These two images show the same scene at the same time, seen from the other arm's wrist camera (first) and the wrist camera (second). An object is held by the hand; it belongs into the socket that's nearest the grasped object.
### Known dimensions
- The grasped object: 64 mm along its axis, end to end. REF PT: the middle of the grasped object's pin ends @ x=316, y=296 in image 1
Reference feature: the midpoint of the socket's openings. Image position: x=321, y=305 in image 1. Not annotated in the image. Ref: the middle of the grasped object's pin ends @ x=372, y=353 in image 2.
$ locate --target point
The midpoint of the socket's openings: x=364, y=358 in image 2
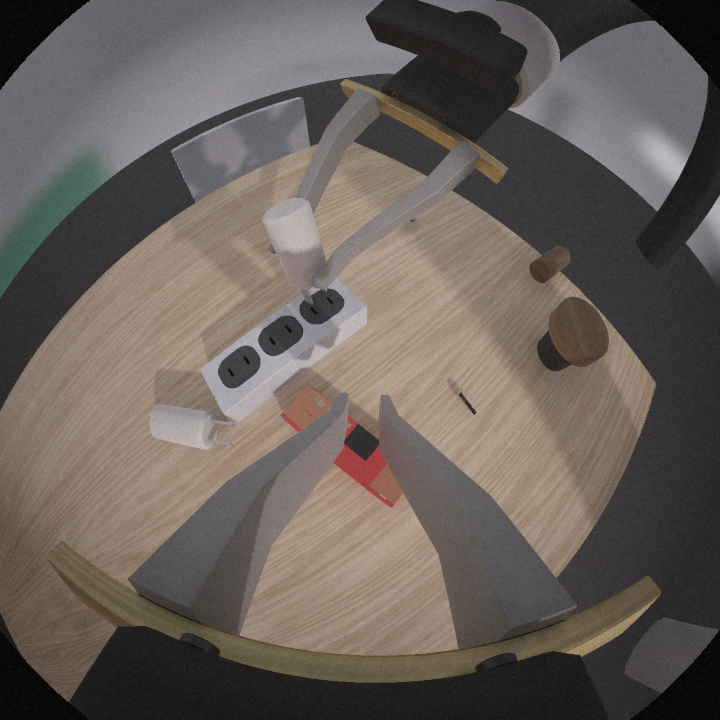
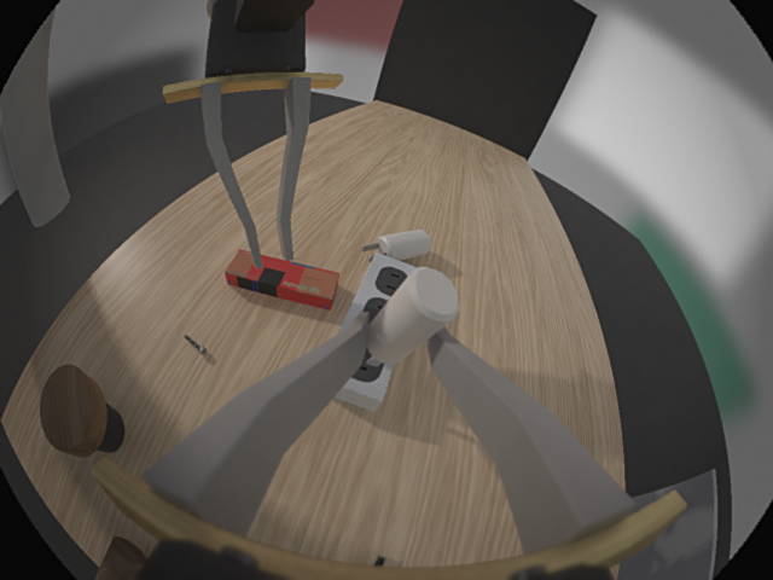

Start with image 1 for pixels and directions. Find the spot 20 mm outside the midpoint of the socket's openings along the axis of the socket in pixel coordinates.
x=317, y=286
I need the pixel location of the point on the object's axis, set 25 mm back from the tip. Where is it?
x=305, y=266
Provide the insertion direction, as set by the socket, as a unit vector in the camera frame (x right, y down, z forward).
[0.02, 0.39, 0.92]
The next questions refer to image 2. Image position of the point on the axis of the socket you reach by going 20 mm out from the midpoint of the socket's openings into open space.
x=371, y=341
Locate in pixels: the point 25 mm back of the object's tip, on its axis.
x=392, y=335
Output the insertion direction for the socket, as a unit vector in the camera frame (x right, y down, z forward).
[-0.26, 0.65, 0.71]
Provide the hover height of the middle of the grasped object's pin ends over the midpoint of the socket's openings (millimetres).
7.5 mm
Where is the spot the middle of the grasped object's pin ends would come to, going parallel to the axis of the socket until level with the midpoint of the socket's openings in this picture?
x=370, y=359
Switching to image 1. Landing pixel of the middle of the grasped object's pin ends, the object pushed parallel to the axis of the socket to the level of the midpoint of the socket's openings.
x=318, y=302
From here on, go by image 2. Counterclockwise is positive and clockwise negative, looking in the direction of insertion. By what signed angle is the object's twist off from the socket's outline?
+12°
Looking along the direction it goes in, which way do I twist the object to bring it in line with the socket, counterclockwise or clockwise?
Twist it 12° clockwise.
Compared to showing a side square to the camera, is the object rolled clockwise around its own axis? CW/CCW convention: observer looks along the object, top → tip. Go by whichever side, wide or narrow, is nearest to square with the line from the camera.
No
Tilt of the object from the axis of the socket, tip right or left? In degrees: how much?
Left, 11 degrees
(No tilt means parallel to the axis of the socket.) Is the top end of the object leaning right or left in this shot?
Right.
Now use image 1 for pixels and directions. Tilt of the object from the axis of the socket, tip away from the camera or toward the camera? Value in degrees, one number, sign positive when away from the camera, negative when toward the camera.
-10
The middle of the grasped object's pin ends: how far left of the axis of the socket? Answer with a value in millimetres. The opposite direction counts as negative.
1.8
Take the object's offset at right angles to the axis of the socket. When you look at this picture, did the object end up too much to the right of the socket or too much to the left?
left
